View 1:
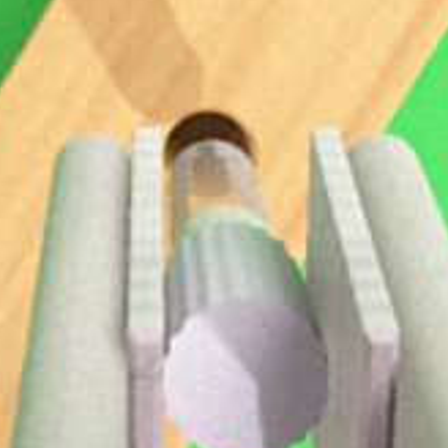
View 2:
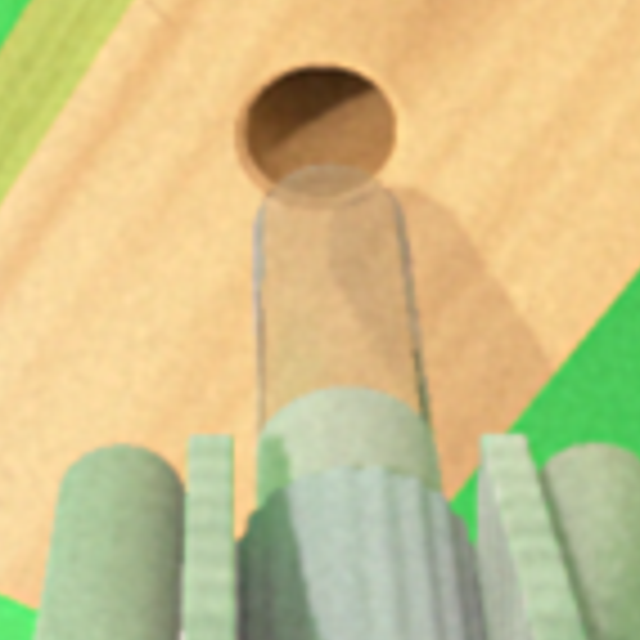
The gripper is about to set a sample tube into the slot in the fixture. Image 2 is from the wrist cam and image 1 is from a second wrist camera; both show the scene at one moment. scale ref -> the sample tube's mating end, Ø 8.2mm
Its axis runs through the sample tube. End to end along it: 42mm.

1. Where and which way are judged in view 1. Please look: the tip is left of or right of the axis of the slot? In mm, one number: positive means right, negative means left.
0.0
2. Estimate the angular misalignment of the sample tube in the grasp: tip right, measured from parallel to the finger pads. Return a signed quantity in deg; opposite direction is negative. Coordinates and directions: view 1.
0
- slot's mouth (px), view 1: (207, 156)
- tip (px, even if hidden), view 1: (211, 182)
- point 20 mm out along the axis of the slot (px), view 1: (218, 218)
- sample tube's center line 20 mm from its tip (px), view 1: (224, 255)
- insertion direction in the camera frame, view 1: [0.00, -0.06, 1.00]
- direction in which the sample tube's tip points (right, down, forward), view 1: [-0.01, -0.06, 1.00]
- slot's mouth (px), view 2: (321, 136)
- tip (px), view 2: (329, 223)
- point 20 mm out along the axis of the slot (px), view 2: (336, 333)
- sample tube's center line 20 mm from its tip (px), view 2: (345, 453)
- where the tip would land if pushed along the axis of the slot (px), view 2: (322, 137)
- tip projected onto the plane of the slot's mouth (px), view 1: (207, 155)
